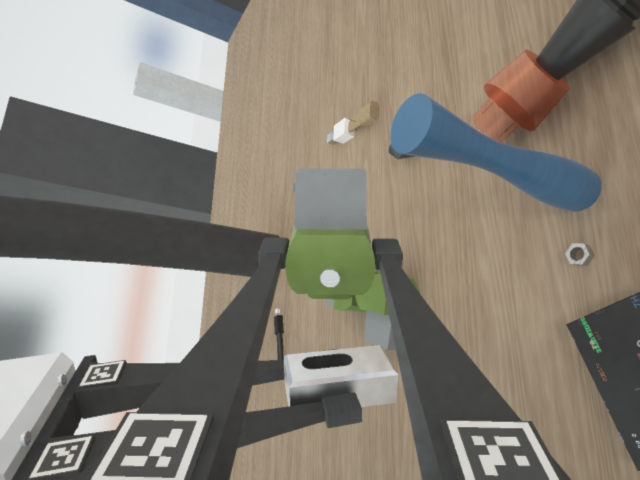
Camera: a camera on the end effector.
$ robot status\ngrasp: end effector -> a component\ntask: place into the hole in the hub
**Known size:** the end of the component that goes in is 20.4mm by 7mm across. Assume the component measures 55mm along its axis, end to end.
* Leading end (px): (330, 295)
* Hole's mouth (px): (327, 361)
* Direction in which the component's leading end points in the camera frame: [0.00, 0.93, 0.37]
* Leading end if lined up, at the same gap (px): (327, 300)
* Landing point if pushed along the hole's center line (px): (329, 354)

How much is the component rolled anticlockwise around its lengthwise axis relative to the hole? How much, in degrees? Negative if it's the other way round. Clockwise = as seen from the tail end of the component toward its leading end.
-12

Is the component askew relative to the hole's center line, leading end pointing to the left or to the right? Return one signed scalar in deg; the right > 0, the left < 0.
0

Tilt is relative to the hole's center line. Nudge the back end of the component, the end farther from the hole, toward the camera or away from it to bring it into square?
Away from it

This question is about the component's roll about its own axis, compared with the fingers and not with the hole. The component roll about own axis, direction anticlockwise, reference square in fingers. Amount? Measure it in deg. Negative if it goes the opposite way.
0

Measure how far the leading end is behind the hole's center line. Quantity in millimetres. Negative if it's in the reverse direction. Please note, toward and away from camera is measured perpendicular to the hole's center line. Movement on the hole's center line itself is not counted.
+5

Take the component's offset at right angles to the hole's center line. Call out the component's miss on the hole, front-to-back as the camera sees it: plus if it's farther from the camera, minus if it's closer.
+5 mm
